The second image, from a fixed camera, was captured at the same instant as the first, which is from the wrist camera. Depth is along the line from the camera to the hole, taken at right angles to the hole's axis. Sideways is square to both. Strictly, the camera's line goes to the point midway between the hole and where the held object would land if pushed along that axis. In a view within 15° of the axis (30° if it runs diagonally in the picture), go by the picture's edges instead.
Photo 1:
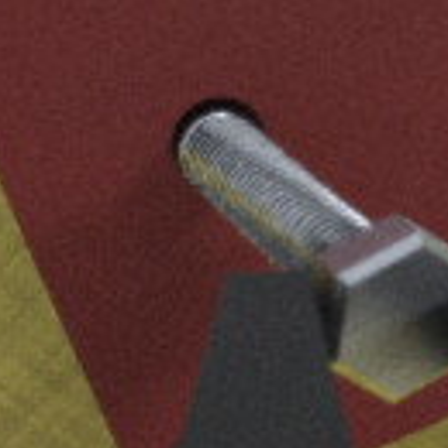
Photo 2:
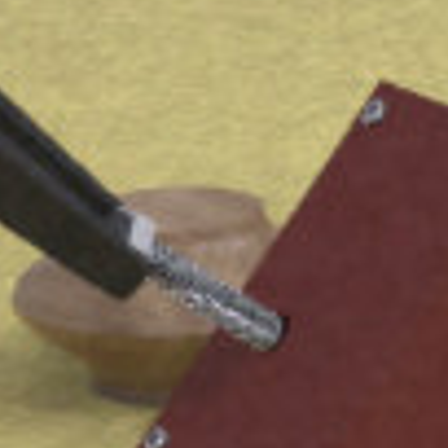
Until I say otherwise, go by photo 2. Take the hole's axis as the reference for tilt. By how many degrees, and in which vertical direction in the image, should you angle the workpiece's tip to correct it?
3° down
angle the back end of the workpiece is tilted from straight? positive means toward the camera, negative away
+8°
